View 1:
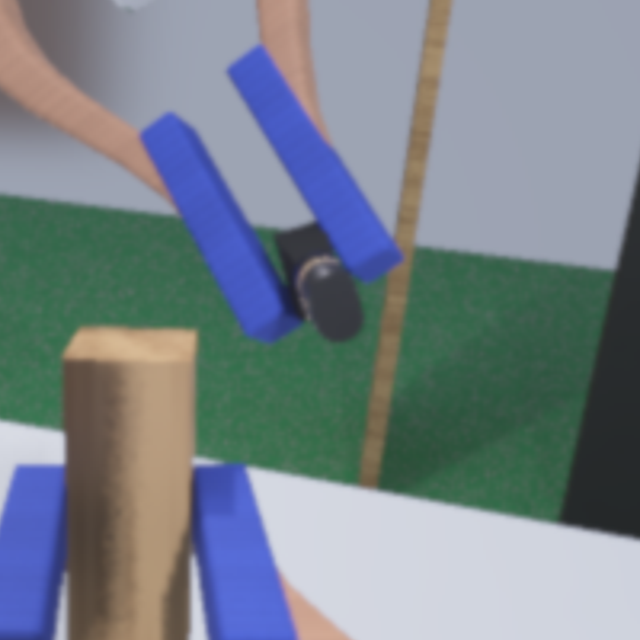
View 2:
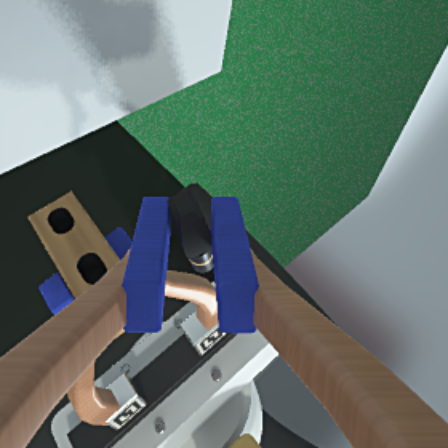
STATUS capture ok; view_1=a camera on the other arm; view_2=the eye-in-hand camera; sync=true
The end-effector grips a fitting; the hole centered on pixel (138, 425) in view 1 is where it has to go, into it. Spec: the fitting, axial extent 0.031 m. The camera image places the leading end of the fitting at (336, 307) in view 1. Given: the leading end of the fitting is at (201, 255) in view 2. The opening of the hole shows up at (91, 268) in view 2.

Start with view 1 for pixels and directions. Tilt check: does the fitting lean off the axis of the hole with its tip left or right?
Right
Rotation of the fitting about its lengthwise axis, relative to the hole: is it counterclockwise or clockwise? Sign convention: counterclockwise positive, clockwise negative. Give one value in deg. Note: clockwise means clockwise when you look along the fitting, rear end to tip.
-17
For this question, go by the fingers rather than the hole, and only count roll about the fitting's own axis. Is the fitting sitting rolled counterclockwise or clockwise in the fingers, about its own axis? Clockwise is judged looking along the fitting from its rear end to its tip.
Counterclockwise
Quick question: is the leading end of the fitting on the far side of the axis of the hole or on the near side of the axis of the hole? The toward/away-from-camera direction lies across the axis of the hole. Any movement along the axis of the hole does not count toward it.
Near side
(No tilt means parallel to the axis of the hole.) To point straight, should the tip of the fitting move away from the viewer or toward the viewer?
toward
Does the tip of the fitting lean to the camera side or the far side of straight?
It leans to the far side, by 4°.
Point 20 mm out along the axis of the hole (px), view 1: (150, 382)
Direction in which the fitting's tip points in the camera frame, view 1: [0.01, 0.28, -0.96]
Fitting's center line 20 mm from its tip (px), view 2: (190, 224)
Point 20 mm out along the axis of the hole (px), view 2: (73, 230)
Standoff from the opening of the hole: 1 mm
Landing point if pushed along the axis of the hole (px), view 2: (201, 257)
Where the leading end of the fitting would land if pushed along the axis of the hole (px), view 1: (337, 309)
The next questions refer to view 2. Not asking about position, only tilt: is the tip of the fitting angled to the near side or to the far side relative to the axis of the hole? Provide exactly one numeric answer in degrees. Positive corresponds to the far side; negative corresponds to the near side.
5
